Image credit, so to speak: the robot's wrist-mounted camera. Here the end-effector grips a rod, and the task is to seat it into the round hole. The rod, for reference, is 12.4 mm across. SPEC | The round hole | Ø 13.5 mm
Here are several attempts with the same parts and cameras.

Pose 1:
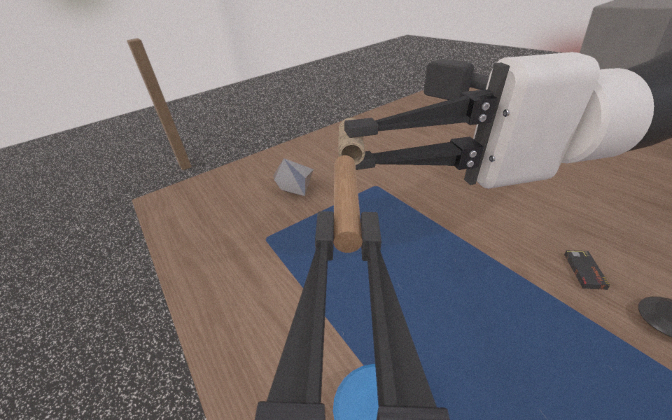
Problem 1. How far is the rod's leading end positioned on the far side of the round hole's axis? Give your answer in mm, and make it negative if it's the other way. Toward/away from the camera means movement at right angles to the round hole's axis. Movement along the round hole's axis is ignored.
-4
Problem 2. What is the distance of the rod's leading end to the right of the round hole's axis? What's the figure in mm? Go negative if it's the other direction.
-4
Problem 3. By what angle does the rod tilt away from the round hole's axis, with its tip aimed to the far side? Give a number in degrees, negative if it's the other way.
0
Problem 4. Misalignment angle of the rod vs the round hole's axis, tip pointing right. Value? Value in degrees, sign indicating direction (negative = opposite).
-1
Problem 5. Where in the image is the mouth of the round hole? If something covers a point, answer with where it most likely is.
(351, 154)
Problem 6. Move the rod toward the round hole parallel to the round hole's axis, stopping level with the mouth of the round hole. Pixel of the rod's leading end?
(344, 149)

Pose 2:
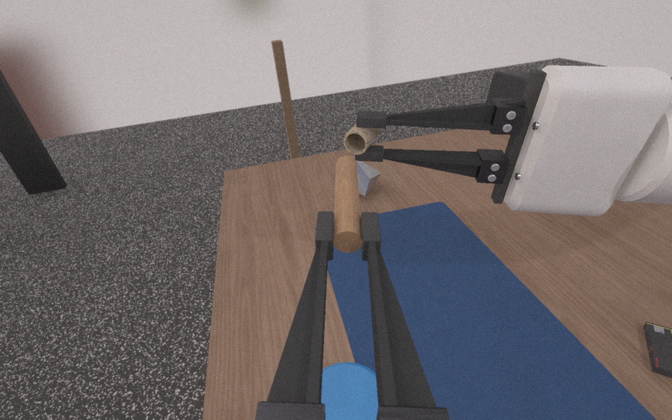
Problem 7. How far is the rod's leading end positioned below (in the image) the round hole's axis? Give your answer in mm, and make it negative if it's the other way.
1
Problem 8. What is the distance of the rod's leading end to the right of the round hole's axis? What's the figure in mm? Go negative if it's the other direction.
5
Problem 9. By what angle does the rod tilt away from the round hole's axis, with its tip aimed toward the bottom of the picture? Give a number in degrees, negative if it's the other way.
-2
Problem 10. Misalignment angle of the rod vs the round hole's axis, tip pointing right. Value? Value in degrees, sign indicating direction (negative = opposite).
-21
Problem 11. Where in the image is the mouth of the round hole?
(355, 143)
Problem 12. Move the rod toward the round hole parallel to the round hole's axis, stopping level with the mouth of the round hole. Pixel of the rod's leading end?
(362, 145)

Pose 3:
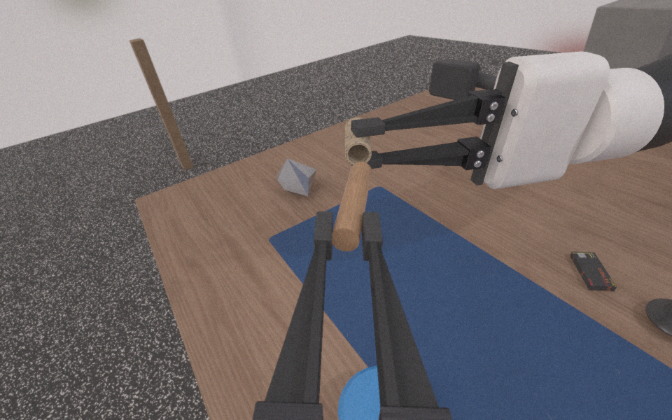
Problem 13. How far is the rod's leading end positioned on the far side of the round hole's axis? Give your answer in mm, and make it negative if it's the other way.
2
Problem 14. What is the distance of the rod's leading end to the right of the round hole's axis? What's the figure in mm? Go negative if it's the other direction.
1
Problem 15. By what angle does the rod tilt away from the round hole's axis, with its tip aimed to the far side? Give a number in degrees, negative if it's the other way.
5
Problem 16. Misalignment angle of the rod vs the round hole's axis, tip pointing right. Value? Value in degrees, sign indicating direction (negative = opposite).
8
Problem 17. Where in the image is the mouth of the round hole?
(358, 154)
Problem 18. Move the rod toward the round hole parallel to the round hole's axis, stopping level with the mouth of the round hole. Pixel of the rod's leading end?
(359, 156)

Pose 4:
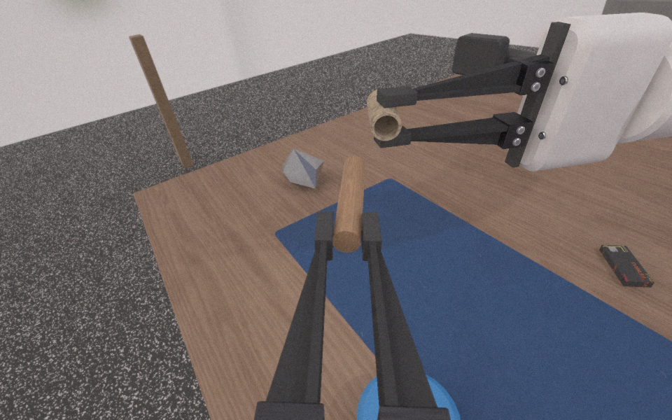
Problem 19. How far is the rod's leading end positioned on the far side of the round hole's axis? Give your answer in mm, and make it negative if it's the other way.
19
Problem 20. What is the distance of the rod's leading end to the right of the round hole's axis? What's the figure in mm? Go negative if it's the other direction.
-21
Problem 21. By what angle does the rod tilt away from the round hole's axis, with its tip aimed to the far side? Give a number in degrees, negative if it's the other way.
1
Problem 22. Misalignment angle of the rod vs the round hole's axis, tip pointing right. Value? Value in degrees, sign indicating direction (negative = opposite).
5
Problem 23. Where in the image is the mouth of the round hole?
(386, 127)
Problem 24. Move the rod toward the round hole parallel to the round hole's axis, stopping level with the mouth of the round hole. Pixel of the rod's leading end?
(354, 163)
